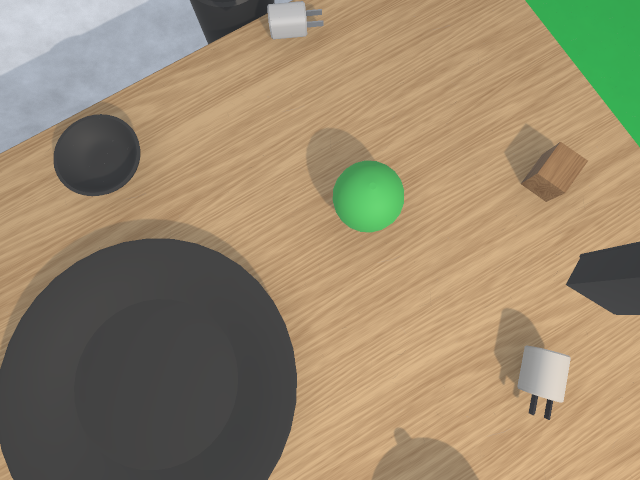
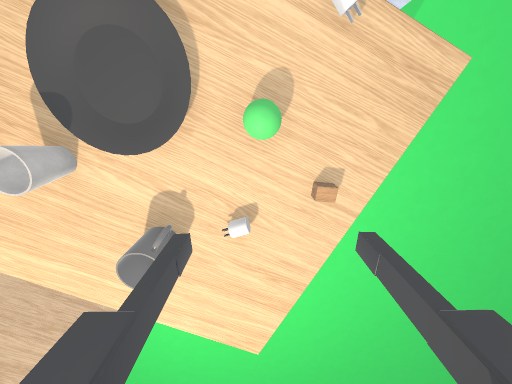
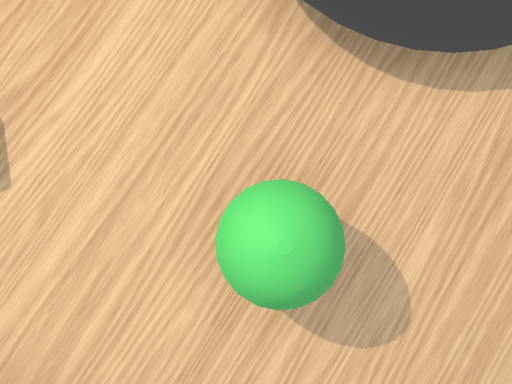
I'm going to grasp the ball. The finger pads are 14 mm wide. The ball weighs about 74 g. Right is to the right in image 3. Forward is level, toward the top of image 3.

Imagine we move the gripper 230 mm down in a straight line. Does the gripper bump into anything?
No
